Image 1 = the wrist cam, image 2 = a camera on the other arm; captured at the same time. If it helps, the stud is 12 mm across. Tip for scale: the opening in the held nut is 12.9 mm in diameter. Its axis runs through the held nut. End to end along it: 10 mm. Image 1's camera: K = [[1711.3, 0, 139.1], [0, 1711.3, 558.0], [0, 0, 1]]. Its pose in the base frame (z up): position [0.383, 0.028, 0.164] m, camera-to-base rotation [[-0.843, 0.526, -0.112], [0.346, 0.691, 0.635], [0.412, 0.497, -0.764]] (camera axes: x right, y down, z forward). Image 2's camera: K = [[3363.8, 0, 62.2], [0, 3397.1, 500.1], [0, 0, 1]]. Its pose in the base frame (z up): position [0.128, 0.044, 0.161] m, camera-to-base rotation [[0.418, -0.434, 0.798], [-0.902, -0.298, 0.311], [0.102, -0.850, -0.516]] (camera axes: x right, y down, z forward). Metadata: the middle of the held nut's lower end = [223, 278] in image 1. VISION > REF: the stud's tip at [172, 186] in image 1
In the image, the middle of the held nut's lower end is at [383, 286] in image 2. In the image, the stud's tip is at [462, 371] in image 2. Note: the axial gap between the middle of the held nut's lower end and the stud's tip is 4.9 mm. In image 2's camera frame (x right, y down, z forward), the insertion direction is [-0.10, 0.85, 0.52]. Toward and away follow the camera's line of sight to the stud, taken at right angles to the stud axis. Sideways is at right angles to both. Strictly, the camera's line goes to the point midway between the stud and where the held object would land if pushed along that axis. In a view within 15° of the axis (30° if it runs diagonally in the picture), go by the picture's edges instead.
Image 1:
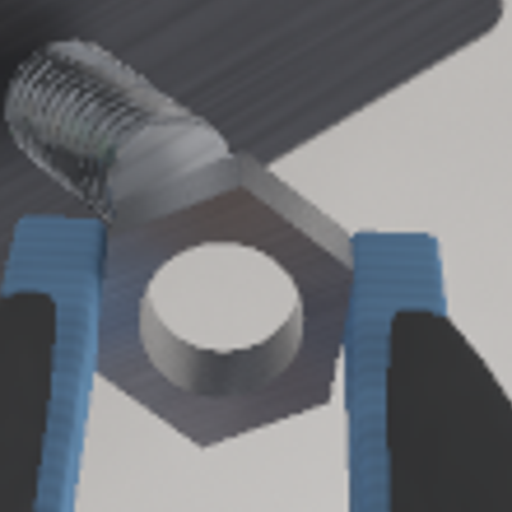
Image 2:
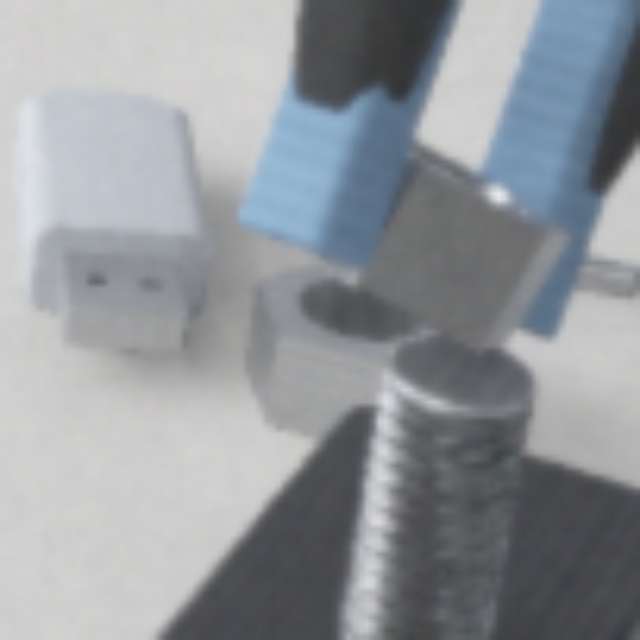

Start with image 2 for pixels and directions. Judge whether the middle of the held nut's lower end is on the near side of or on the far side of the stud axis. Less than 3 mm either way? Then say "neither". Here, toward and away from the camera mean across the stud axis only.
neither
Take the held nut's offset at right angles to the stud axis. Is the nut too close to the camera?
No.
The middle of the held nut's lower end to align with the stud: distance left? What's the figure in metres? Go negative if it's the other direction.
-0.0070
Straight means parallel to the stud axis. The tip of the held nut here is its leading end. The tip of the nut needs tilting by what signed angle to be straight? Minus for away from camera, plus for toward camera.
-20°
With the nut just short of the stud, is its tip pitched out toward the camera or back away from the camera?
Out toward the camera
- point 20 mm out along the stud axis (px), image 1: [286, 275]
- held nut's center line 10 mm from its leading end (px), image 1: [221, 321]
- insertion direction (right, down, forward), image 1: [-0.41, -0.50, 0.76]
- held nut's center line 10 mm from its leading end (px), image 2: [450, 170]
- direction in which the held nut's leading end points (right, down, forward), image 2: [-0.48, 0.85, 0.21]
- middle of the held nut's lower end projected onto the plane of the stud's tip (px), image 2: [374, 342]
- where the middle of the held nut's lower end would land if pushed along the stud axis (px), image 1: [198, 257]
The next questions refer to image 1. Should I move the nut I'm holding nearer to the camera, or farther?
I should move it nearer.
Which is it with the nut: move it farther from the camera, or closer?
Move it closer to the camera, 6.5 mm.
